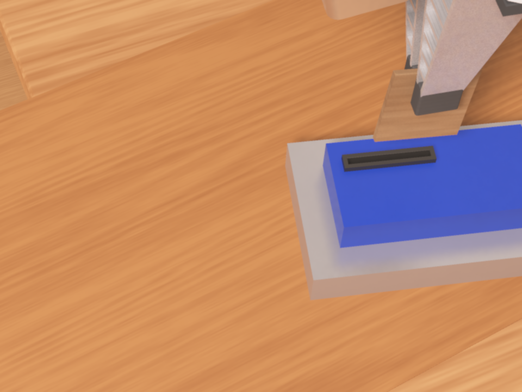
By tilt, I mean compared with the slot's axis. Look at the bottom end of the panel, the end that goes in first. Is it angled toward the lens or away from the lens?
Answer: toward

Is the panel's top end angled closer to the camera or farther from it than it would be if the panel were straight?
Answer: It's angled farther from the camera.

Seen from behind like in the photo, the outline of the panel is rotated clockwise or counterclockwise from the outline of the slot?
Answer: counterclockwise

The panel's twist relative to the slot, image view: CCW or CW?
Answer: CCW

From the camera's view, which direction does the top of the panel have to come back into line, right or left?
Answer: Left

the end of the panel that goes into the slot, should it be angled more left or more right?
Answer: right

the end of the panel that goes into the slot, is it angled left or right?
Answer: left

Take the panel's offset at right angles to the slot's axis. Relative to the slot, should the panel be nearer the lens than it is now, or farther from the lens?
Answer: Farther

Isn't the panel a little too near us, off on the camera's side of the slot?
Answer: Yes

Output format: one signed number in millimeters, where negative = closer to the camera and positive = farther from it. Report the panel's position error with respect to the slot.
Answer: -7.6

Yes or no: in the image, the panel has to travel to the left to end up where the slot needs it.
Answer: Yes
